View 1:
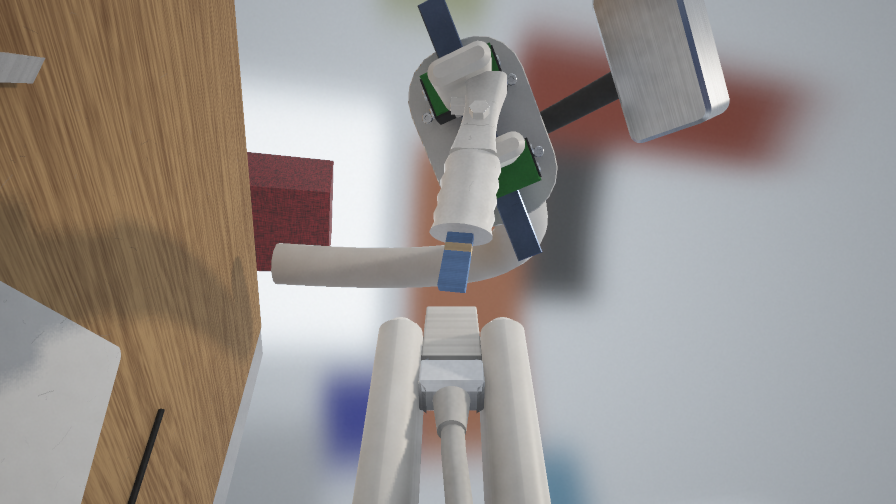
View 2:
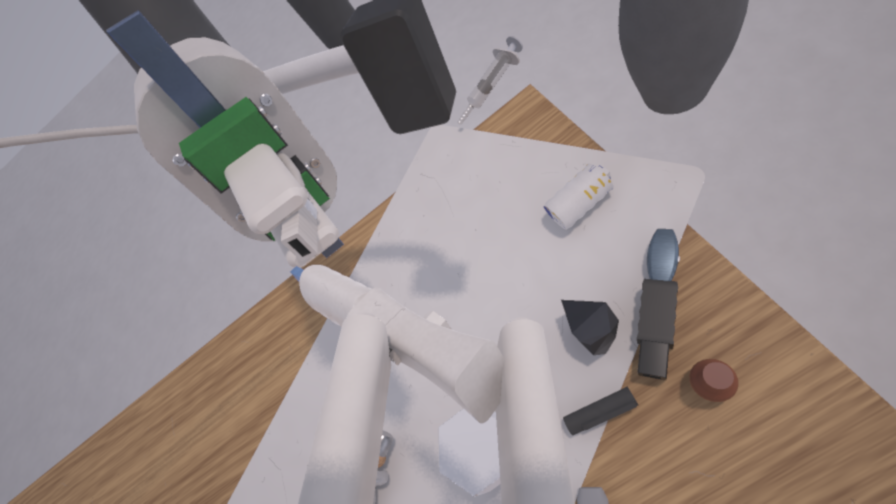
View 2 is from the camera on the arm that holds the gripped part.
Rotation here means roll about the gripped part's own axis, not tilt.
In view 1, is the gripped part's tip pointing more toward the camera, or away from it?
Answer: Toward

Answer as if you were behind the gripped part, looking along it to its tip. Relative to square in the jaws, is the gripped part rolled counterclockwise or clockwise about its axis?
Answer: Counterclockwise

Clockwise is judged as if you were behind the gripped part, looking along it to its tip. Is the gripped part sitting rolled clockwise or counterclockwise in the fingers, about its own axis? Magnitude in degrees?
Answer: 36° counterclockwise

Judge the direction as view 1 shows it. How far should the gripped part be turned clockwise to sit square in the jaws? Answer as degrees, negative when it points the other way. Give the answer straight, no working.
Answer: -36
